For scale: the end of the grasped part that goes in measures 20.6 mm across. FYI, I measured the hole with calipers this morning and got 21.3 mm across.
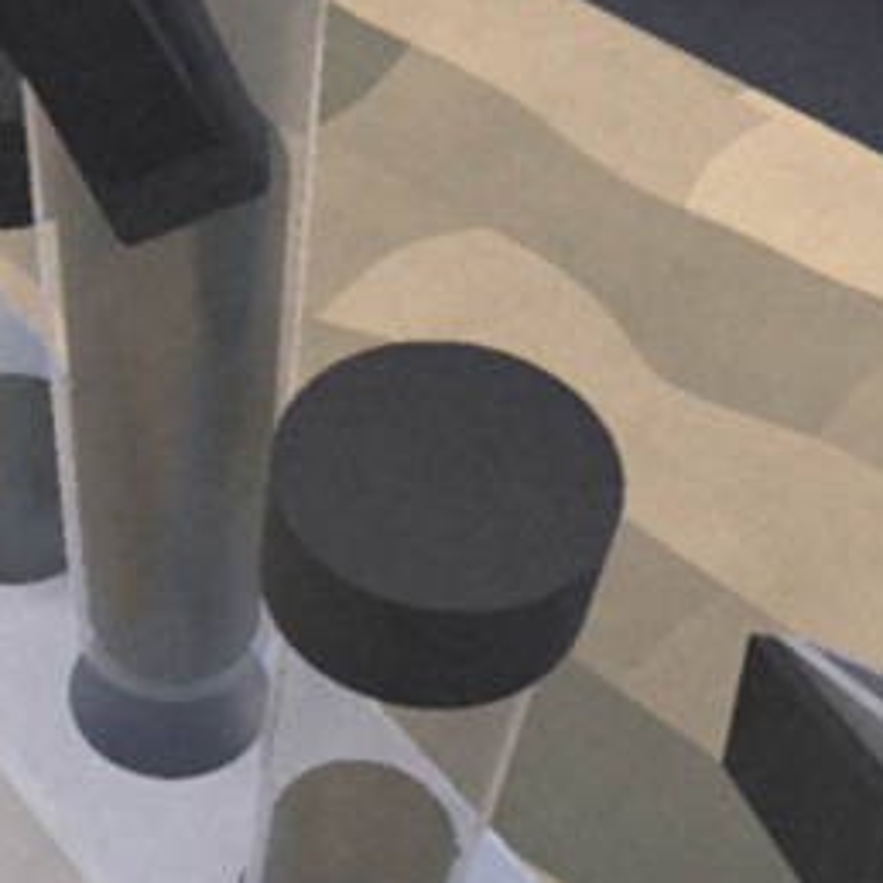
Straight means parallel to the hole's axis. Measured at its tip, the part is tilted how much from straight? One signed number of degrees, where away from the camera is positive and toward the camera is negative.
+5.6°
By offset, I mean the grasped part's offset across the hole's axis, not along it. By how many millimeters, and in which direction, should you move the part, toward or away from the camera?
3.3 mm toward the camera
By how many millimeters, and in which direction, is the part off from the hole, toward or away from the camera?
3.3 mm away from the camera
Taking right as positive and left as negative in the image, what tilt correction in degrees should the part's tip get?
-1.9°
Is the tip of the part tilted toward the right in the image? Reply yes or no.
yes
